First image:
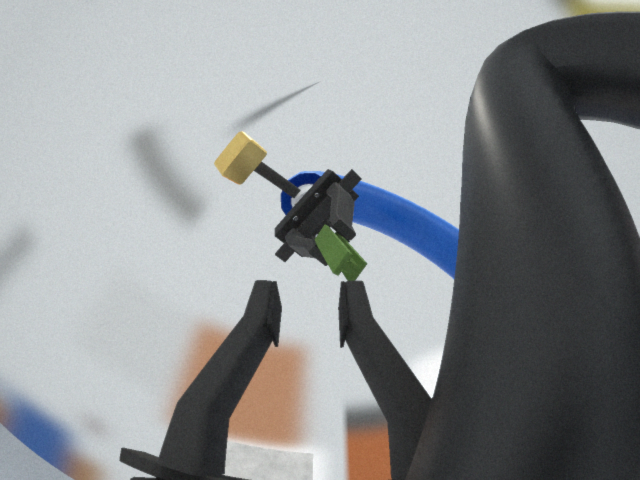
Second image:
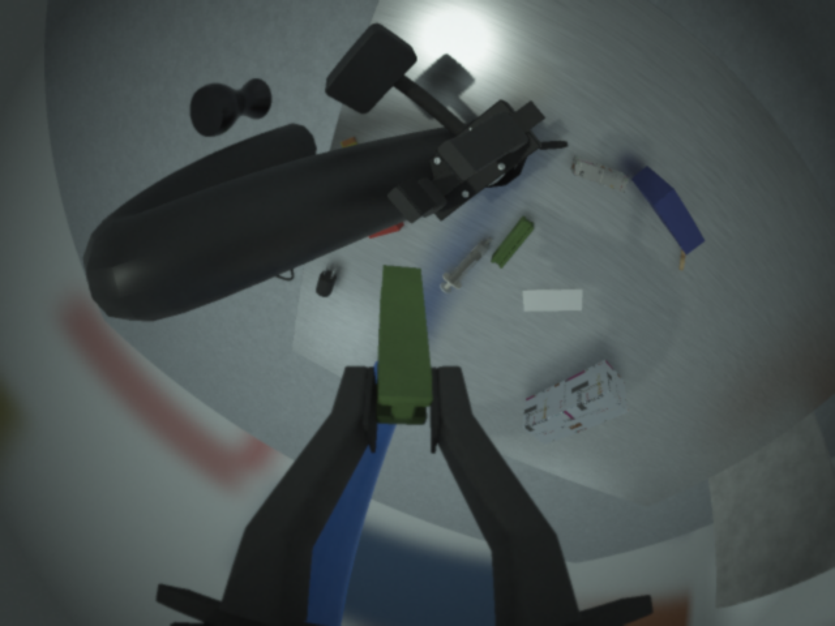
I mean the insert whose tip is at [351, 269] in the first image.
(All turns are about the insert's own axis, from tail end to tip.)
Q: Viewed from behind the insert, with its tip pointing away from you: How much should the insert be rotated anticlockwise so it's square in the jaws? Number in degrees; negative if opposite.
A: 8

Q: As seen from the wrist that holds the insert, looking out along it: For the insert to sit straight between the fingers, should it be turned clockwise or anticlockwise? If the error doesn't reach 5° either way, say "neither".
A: Anticlockwise
